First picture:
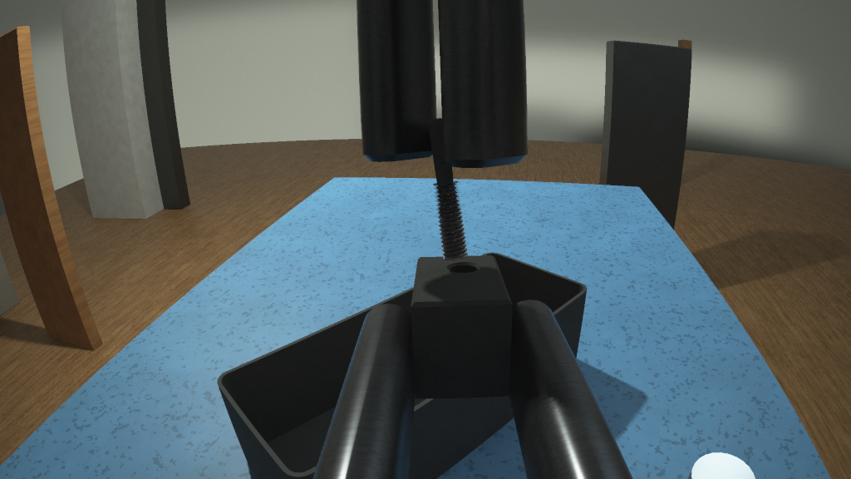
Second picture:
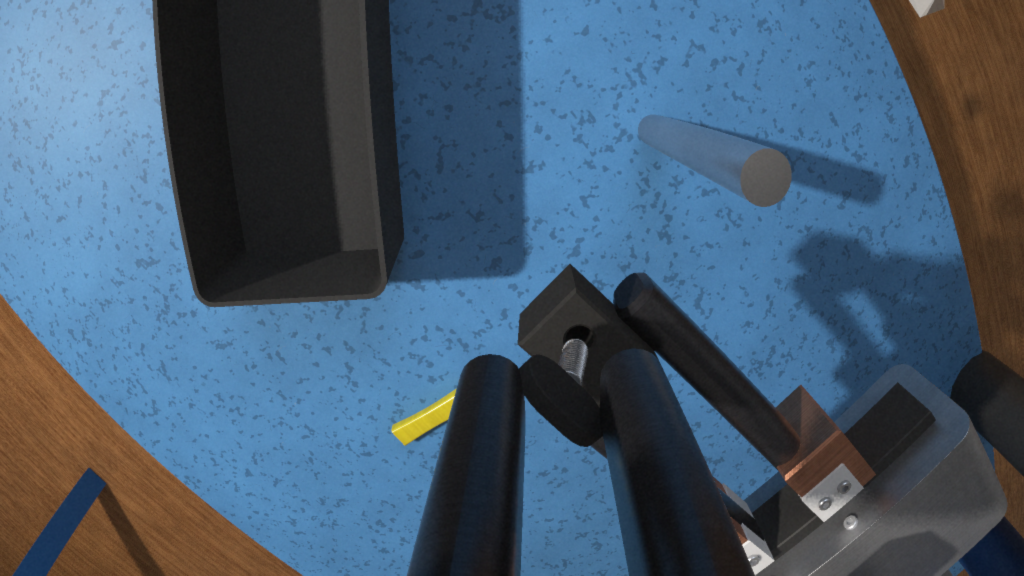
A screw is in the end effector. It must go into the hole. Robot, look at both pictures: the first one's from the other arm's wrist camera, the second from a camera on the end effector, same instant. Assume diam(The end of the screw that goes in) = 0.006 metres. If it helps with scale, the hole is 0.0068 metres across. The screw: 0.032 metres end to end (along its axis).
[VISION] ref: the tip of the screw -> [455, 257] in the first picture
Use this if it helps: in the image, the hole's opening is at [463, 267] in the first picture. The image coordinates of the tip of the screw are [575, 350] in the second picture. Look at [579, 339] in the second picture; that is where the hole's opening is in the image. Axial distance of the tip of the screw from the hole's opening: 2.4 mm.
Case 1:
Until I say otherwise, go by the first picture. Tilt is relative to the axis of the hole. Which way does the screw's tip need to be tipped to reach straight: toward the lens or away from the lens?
Away from the lens, by 7°.

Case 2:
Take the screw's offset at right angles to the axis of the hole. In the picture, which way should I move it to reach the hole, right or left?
right

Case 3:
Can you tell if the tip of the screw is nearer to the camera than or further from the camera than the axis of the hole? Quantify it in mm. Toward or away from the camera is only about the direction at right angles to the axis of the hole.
0 mm

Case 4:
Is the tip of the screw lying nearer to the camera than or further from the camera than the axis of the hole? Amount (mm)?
0 mm

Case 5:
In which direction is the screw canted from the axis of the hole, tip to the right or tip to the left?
right

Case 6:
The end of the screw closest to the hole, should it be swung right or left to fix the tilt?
It should be swung left.
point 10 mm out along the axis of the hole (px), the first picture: [463, 225]
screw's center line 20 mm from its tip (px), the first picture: [443, 171]
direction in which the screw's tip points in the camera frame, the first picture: [0.14, 0.98, 0.15]
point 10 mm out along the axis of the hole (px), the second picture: [583, 357]
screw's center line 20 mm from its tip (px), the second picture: [565, 389]
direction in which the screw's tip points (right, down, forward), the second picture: [0.20, -0.31, 0.93]
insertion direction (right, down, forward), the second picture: [0.03, -0.31, 0.95]
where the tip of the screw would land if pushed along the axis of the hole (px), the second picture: [575, 345]
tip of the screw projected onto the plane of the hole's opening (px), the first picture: [455, 267]

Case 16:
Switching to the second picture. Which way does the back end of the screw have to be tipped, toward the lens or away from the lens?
Away from the lens

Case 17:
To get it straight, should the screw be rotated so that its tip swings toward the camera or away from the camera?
Toward the camera

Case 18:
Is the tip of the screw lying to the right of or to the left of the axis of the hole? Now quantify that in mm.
left, 1 mm

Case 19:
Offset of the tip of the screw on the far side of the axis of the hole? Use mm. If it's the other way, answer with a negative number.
1

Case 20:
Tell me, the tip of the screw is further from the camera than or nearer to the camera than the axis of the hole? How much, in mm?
further, 1 mm
